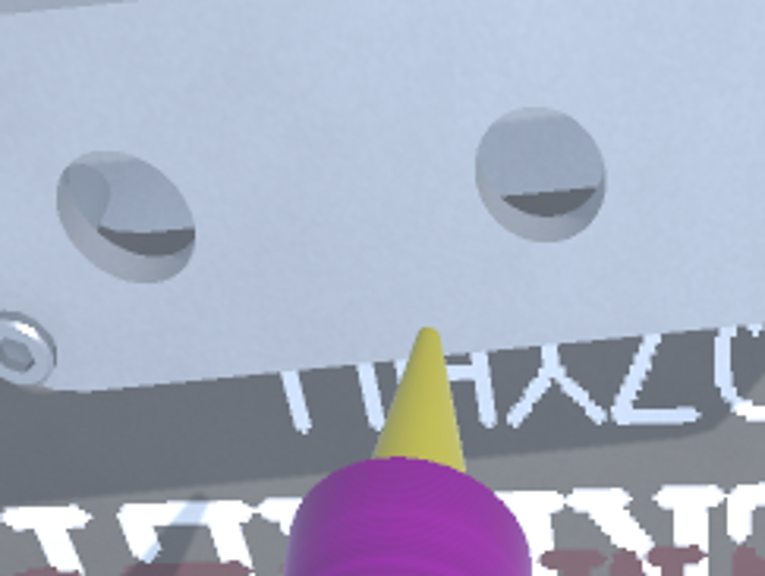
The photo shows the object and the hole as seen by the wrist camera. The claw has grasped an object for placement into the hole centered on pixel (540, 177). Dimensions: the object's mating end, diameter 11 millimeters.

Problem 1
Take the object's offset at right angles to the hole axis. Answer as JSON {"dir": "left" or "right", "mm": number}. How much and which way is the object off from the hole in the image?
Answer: {"dir": "left", "mm": 9.0}
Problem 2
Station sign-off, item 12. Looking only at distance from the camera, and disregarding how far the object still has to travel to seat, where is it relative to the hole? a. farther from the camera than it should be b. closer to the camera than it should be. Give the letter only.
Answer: a
